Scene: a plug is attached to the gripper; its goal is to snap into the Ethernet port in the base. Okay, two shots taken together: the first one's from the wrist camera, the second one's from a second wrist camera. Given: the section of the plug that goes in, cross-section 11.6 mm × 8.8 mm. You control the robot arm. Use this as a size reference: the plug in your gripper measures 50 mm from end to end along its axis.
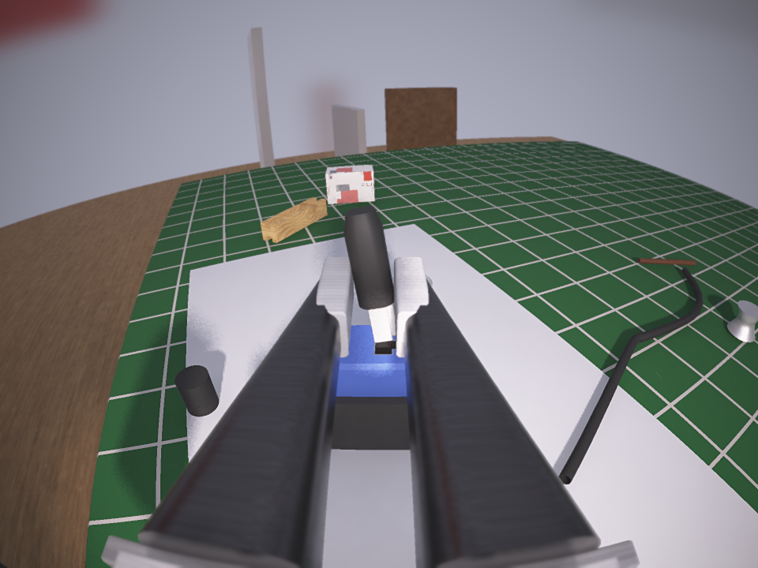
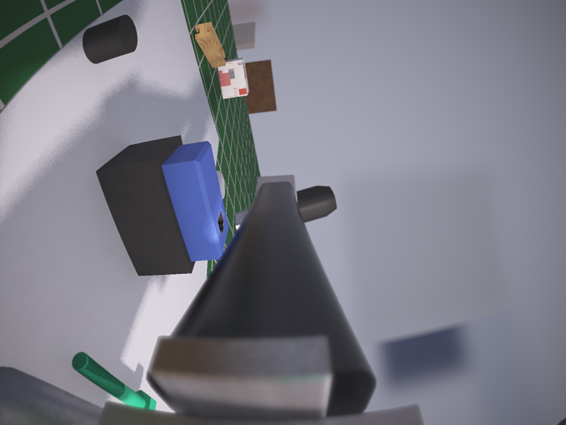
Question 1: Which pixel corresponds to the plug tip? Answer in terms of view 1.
x=383, y=334
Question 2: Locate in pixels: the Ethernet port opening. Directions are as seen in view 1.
x=383, y=345
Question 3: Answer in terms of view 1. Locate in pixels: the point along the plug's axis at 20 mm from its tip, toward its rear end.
x=374, y=288
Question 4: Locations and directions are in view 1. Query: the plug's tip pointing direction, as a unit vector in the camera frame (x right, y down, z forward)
[0.17, 0.91, 0.39]
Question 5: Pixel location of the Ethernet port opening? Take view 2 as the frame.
x=220, y=221
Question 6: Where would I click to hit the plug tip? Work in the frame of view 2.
x=237, y=225
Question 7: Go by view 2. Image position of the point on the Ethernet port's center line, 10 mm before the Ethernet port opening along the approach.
x=239, y=219
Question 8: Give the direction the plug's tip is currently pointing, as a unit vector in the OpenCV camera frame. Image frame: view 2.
[-0.96, 0.28, 0.00]
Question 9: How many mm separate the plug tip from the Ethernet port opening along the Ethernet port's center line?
9 mm
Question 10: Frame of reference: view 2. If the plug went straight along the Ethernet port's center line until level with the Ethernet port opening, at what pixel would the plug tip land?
x=219, y=226
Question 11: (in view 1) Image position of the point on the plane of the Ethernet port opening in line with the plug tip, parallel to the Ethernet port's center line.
x=384, y=352
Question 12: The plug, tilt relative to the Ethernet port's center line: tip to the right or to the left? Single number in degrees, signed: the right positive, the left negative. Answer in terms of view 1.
8
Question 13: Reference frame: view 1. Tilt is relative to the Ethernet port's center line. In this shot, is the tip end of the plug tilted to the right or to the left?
It's tilted to the right.
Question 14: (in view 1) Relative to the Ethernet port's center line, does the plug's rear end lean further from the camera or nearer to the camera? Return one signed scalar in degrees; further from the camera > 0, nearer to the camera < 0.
7
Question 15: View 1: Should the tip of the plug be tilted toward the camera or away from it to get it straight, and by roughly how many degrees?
Away from the camera, 7°
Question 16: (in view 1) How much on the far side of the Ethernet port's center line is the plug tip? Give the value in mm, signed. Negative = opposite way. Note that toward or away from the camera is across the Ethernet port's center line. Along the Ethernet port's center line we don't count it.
-5
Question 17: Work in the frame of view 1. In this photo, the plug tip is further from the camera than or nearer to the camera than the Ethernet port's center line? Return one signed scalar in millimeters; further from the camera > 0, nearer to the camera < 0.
-5
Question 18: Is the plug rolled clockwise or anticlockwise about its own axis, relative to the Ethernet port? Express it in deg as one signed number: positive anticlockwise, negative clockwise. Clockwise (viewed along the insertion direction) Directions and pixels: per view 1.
2
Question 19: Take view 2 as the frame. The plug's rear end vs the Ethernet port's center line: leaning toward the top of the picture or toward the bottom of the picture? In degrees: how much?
10° up
